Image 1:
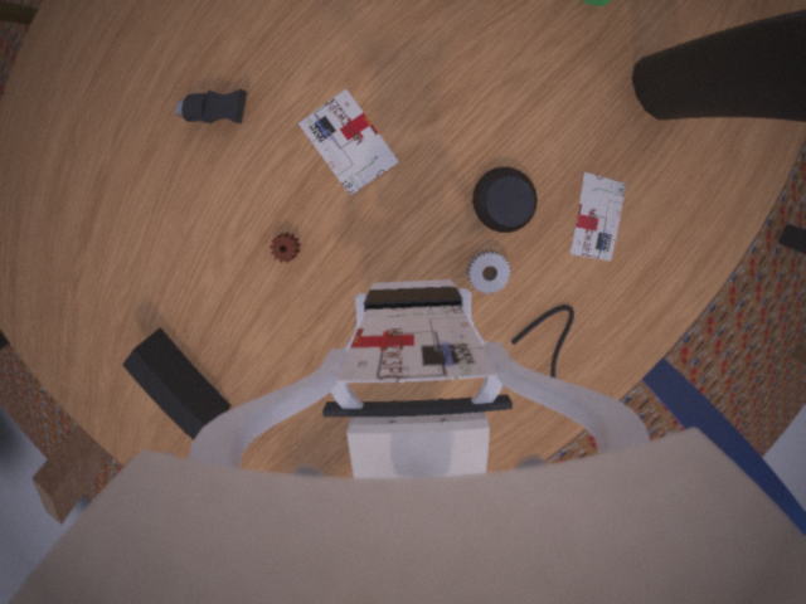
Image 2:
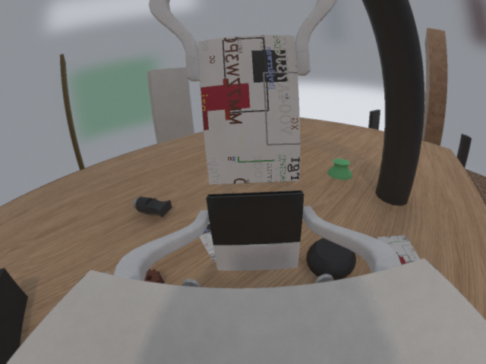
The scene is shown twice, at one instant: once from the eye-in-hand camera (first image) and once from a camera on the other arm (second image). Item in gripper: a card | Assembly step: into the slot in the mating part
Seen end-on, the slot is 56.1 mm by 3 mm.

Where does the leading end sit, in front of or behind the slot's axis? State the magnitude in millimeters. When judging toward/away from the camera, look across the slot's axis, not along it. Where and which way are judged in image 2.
0.0 mm
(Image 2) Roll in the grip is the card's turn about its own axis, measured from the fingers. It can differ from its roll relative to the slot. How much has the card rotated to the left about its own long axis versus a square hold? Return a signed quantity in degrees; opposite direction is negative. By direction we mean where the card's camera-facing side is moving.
0
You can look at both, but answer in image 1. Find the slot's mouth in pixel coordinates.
[413, 305]
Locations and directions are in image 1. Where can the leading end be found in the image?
[413, 308]
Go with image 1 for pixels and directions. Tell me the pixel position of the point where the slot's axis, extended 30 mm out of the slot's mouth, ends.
[414, 320]
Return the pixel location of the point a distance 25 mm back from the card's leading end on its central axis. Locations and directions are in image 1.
[414, 322]
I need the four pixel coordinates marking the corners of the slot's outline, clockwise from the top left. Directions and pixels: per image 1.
[365, 304], [460, 300], [460, 305], [366, 309]
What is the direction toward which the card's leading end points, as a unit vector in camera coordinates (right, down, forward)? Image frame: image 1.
[0.02, -0.25, 0.97]
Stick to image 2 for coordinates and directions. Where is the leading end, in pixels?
[254, 182]
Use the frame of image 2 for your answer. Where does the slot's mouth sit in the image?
[254, 193]
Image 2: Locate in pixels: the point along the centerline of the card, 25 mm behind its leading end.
[252, 140]
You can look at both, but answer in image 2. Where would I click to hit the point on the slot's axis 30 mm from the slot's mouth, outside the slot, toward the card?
[252, 143]
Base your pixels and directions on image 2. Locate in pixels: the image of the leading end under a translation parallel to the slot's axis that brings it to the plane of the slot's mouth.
[254, 193]
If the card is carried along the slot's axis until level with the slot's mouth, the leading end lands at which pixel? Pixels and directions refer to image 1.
[413, 305]
